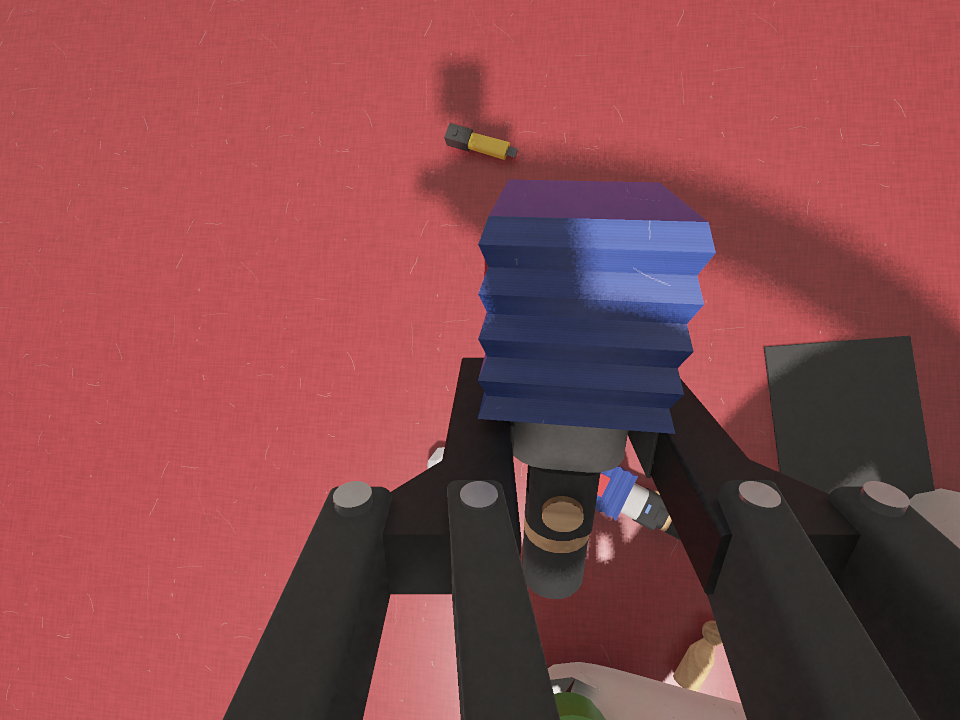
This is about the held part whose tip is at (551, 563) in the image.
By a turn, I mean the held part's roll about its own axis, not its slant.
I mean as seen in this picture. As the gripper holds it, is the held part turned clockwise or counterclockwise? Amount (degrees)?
Clockwise, 8°
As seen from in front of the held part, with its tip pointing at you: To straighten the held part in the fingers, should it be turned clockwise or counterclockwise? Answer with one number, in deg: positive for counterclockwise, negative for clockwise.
-8
